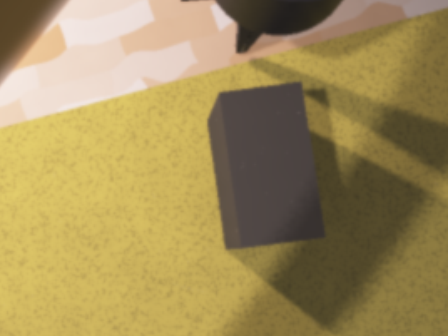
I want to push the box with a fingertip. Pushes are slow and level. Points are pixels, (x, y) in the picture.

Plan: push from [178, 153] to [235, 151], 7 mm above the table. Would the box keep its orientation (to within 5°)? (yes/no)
no
